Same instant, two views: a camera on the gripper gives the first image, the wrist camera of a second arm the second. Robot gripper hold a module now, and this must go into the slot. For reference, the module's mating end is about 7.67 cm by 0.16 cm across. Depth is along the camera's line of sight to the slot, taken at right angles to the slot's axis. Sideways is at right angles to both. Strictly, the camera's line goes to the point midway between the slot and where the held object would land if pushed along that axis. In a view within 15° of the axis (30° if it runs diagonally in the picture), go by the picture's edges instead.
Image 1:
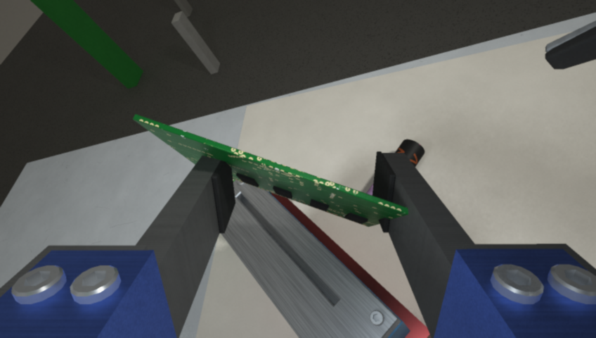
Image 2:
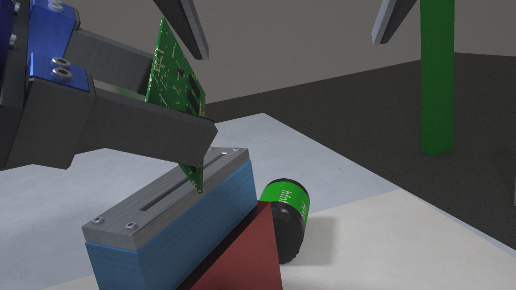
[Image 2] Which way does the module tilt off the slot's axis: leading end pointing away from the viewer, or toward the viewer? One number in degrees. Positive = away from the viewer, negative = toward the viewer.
23
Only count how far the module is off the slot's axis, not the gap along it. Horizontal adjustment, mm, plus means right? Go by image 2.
-11.7 mm
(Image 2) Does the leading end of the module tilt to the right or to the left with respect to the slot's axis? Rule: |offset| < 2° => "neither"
right
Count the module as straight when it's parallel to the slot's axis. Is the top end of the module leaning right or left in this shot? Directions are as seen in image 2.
Left.
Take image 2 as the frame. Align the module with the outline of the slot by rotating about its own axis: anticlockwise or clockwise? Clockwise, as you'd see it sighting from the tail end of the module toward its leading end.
clockwise
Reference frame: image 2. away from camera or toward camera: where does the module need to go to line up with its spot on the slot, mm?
away from camera, 9.7 mm
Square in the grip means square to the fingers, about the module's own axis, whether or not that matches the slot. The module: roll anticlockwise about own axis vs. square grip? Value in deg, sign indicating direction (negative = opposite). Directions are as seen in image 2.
-20
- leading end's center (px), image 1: [281, 194]
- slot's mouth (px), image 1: [279, 239]
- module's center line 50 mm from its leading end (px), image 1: [268, 165]
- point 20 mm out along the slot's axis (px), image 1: [260, 223]
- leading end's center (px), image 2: [202, 138]
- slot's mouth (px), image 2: [188, 177]
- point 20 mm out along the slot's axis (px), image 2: [182, 144]
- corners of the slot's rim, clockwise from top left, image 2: [139, 209], [221, 152], [226, 153], [145, 210]
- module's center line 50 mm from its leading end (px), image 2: [158, 63]
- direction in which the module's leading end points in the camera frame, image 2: [0.31, 0.67, 0.68]
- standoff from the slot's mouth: 24.3 mm
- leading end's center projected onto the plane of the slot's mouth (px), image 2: [210, 179]
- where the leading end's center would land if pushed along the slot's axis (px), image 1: [301, 216]
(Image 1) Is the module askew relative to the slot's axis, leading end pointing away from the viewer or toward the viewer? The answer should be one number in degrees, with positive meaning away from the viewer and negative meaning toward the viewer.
28
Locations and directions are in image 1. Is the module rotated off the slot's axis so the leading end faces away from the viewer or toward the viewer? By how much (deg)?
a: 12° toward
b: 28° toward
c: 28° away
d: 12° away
c
